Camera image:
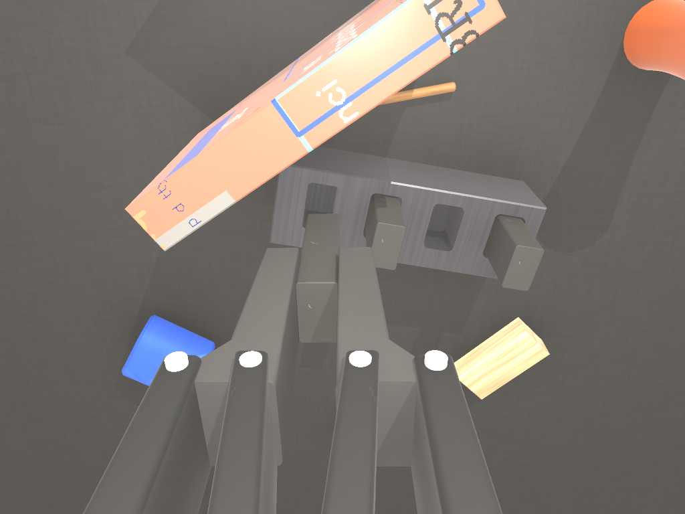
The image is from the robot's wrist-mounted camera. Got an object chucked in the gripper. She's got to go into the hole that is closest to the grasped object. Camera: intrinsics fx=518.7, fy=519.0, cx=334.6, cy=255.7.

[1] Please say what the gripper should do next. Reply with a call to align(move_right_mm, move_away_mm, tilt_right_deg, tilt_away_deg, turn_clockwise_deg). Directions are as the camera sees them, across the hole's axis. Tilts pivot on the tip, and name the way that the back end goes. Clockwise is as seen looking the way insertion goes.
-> align(-3.0, 6.2, 0, 1, 11)
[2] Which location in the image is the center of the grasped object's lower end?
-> [324, 238]
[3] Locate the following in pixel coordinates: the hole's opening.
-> [320, 207]
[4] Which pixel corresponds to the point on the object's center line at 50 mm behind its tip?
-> [317, 312]
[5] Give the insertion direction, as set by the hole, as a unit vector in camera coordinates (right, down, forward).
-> [0.02, -0.47, 0.88]
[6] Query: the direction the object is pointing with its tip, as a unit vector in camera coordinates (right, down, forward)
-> [0.02, -0.45, 0.89]
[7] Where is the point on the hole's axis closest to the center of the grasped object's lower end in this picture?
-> [314, 252]
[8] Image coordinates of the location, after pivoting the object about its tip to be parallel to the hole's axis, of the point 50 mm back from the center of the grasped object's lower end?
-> [318, 316]
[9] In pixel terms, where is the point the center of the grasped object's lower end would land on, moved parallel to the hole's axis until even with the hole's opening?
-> [328, 195]
